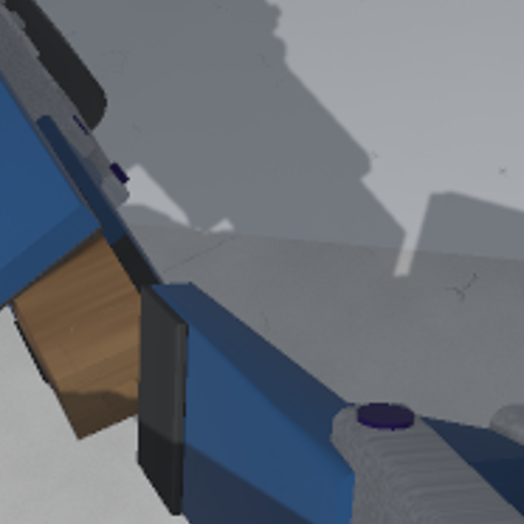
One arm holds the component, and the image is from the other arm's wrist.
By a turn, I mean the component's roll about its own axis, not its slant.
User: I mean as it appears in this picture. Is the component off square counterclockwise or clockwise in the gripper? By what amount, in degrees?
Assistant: clockwise, 19.5°
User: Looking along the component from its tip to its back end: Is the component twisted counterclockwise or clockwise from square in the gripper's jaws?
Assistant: clockwise
